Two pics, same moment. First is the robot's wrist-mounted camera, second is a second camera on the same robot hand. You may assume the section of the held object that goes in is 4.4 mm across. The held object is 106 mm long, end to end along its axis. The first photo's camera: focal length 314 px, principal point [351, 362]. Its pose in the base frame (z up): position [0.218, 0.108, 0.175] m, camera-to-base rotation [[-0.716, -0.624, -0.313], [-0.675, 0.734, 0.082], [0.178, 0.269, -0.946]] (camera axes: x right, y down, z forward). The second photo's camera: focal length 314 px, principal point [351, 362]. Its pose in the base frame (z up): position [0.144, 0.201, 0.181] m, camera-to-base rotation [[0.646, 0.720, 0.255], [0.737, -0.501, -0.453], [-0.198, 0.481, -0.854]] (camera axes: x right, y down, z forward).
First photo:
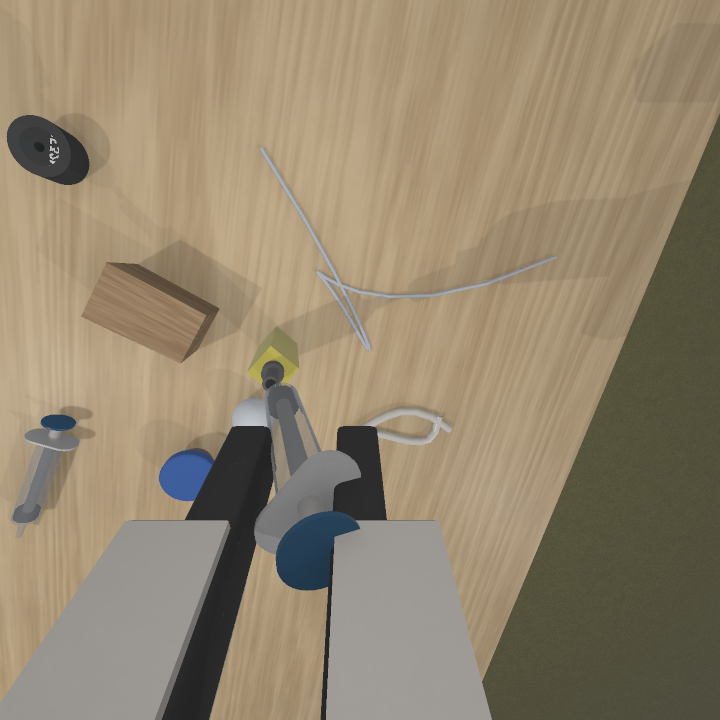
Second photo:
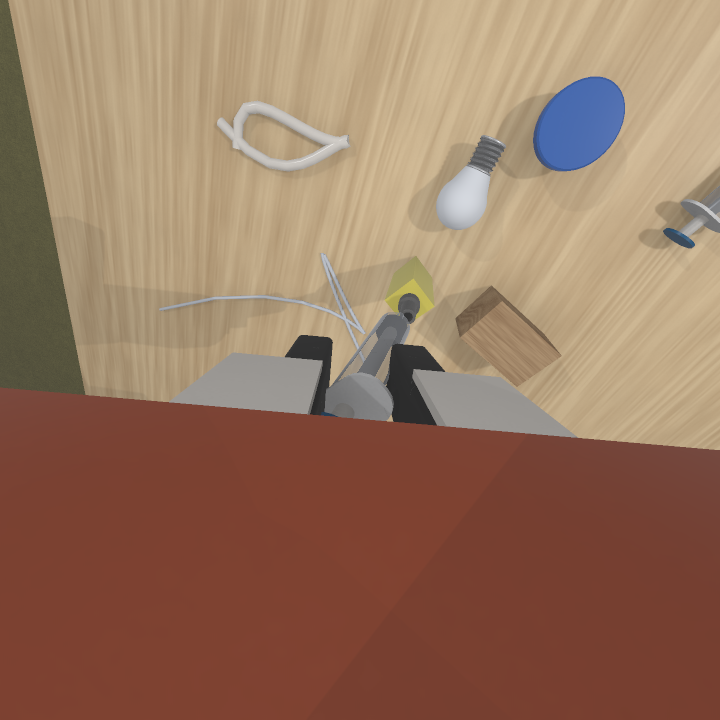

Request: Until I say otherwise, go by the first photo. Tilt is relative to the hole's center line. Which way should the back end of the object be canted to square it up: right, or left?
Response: It should be canted left.
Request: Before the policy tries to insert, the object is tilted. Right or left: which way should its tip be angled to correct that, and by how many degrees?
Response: Right, 7 degrees
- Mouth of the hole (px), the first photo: [270, 384]
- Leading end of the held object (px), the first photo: [278, 385]
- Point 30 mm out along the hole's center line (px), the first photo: [266, 407]
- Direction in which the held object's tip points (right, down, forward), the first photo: [-0.30, -0.27, 0.91]
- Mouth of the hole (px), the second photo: [407, 317]
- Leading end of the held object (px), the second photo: [400, 315]
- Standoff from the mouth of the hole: 0 mm
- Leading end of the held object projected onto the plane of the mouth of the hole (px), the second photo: [400, 315]
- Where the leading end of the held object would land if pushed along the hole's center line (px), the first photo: [278, 385]
